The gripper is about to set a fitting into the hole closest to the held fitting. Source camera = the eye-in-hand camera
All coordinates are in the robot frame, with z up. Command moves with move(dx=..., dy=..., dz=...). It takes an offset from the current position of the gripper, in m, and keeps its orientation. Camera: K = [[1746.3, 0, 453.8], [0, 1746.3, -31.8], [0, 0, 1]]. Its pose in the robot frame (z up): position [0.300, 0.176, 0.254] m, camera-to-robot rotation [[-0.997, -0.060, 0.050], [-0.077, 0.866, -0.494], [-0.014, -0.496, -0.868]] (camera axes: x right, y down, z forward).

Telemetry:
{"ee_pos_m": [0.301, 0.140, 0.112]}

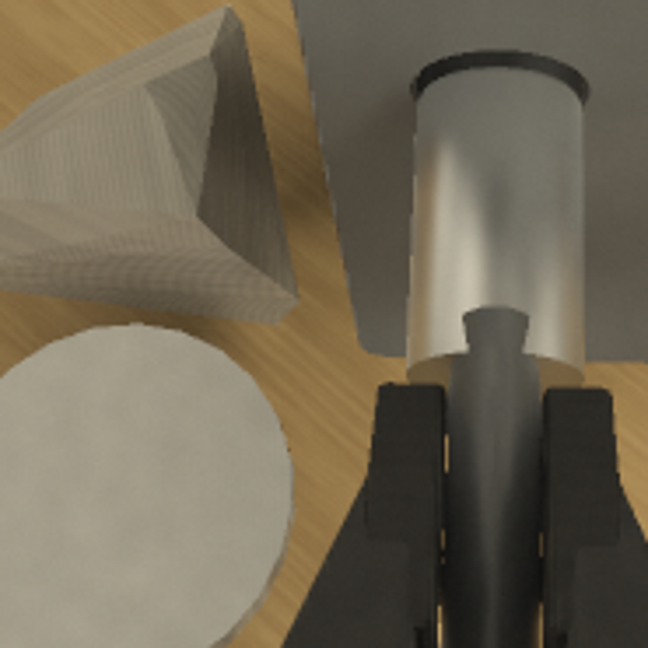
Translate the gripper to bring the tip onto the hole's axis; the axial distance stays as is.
move(dx=0.000, dy=0.000, dz=0.000)
